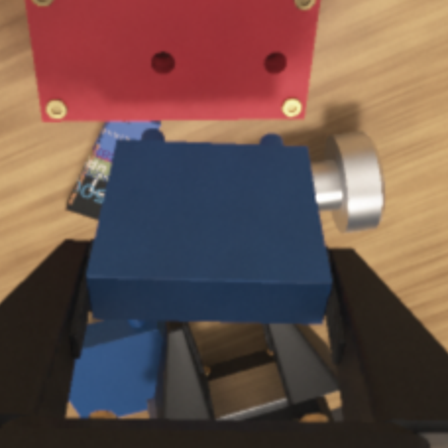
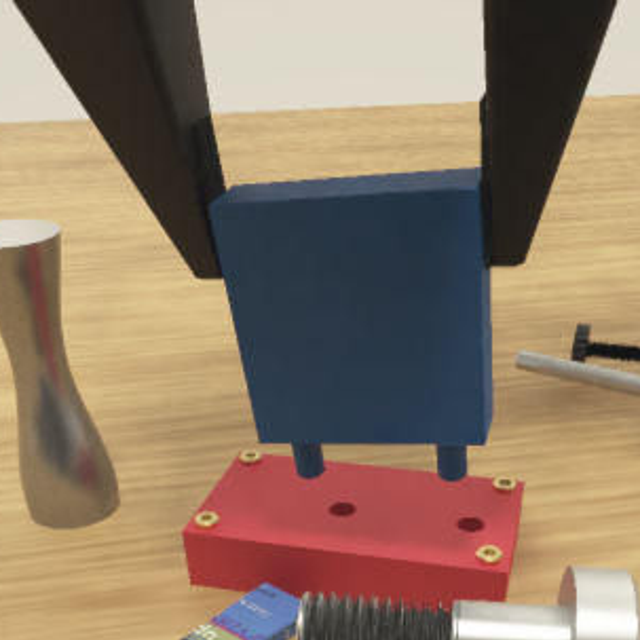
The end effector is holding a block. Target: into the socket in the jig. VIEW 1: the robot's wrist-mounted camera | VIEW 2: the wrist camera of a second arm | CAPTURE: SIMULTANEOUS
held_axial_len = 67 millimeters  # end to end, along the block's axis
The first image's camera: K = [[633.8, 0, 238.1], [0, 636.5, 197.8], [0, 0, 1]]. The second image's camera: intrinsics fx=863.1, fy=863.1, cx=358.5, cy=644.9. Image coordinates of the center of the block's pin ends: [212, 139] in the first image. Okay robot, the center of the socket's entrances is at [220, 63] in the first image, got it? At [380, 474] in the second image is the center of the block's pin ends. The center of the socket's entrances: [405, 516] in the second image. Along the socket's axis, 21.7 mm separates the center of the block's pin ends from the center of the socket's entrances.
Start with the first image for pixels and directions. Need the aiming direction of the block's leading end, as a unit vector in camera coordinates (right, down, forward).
[-0.02, -0.64, 0.77]

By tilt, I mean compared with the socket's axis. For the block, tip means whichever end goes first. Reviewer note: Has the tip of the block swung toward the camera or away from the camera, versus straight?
The tip has swung 2° toward the camera.

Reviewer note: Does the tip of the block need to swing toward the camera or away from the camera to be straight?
The tip needs to swing 2° away from the camera.

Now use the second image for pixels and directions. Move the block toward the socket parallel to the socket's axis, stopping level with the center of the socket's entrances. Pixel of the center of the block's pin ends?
[380, 545]

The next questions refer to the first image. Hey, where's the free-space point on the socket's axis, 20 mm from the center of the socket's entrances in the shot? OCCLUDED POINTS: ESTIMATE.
[226, 91]

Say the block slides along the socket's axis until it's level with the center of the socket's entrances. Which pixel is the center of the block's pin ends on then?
[206, 106]

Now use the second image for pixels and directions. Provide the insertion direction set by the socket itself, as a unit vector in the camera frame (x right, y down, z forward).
[0.01, 0.77, 0.64]

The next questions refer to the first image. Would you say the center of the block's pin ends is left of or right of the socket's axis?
Left

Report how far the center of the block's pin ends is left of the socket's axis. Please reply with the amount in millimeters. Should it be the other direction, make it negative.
+7.3

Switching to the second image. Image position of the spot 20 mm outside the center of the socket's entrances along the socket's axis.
[407, 452]

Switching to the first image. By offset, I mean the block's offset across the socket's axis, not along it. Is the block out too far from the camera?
Yes

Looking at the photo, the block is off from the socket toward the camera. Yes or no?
No

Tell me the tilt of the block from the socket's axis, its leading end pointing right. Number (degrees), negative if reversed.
+6

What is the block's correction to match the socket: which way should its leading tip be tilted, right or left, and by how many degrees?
Left, 6 degrees

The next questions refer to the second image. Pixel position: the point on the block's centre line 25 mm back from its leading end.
[369, 381]

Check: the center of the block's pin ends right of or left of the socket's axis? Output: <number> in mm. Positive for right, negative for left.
-6.9

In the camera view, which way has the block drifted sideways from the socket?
To the left
